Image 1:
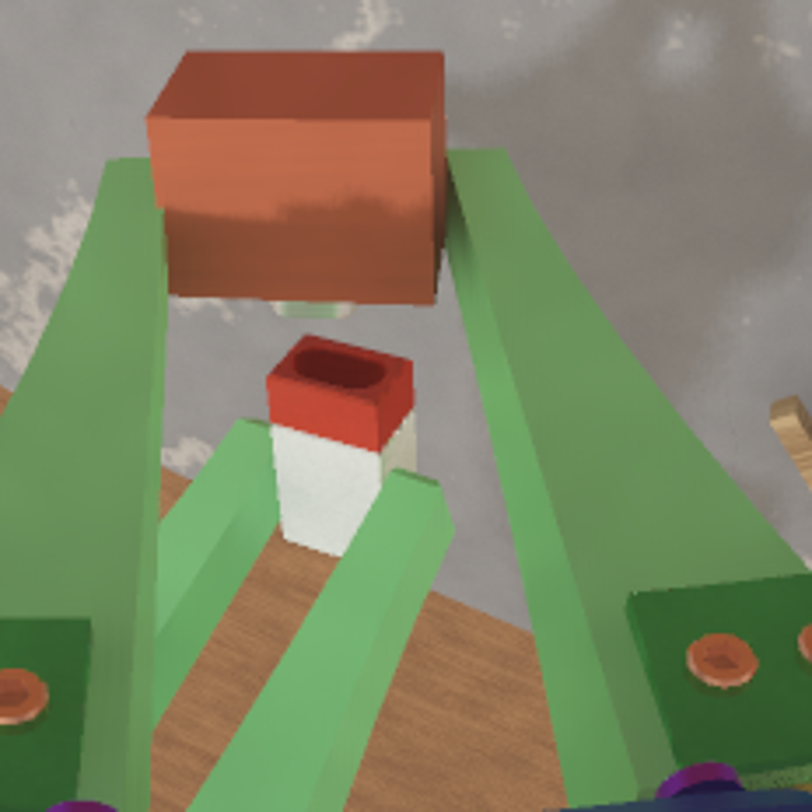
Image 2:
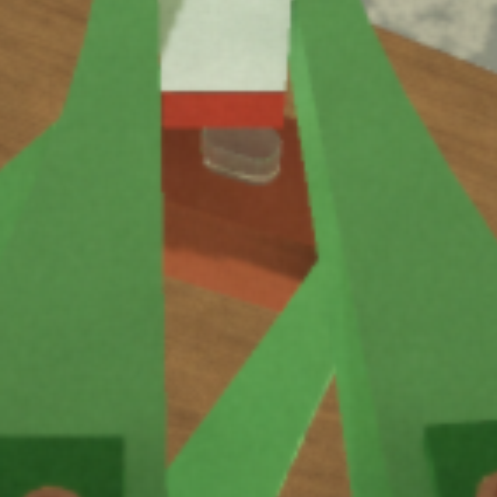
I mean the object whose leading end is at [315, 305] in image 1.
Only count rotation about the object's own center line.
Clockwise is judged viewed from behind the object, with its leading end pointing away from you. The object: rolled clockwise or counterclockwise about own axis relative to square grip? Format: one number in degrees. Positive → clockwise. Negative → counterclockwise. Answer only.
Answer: 13
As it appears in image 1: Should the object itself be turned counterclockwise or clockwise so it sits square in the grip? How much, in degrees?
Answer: counterclockwise, 13°
